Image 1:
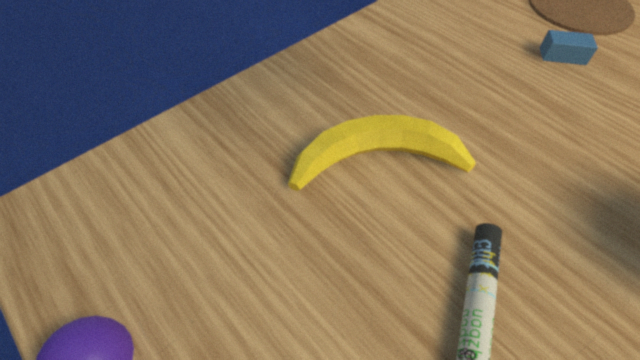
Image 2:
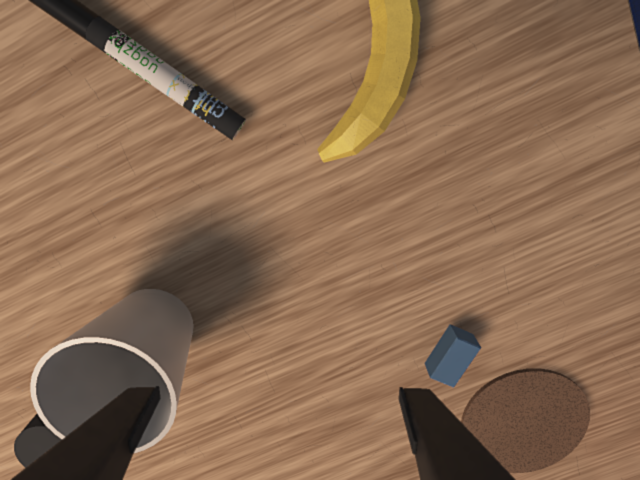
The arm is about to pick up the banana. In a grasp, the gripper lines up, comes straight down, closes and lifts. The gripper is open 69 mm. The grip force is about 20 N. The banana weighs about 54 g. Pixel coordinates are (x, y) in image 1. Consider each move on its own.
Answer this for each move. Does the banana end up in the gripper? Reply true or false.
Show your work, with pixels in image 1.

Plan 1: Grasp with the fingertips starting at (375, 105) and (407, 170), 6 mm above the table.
Way in: clear.
The fingers overlap it by 18 mm from their tips.
Width at the pads: 29 mm
Once gripped, the pads press on it about 5° from head-on.
Weight: about 54 g
Center of mass: (377, 142), 15 mm horizontally from the middle of where it's gripped
The pads can hold that.
Answer: true

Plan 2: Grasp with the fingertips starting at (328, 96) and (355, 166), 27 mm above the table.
Way in: clear.
Between the pads: nothing. They close 3 mm short of it.
Answer: false

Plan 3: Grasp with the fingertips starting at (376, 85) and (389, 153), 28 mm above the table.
Way in: clear.
Between the pads: nothing. They close 4 mm short of it.
Answer: false
